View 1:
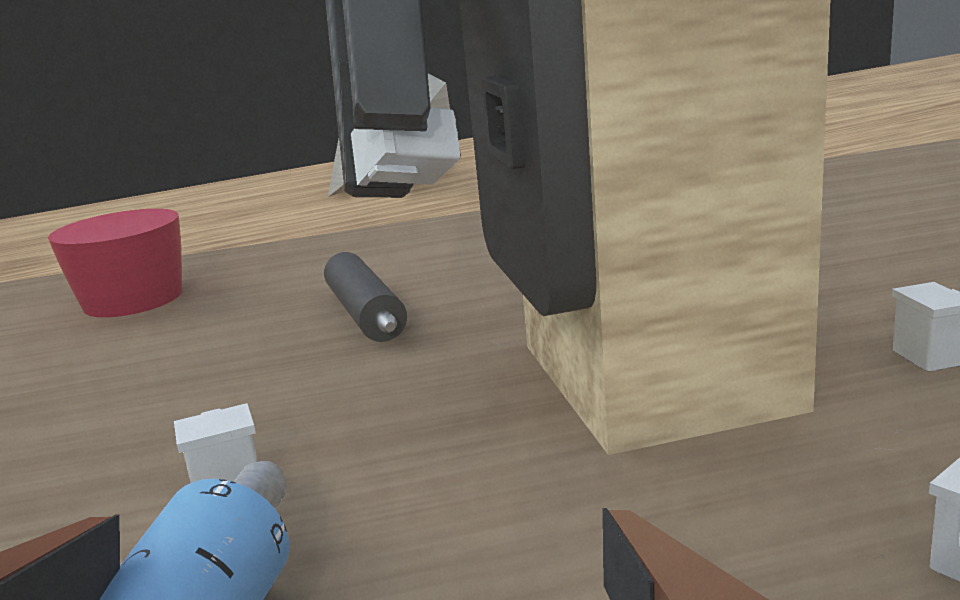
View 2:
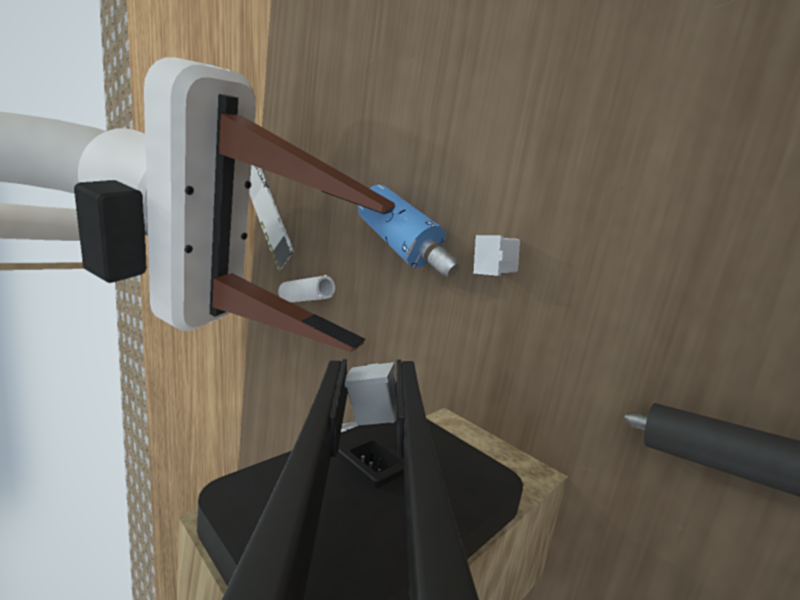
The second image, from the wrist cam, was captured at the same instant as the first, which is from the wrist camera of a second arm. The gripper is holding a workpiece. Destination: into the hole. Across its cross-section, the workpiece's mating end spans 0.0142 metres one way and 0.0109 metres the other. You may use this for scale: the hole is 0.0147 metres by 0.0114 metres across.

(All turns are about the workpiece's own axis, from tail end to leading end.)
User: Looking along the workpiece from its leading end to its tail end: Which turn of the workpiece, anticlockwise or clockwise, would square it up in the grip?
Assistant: clockwise
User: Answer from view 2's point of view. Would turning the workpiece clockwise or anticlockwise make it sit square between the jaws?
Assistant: anticlockwise
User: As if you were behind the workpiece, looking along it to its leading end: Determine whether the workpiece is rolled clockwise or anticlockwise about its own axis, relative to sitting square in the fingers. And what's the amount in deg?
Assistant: clockwise, 12.5°
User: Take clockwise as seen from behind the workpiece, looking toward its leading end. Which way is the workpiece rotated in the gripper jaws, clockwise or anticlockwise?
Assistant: clockwise
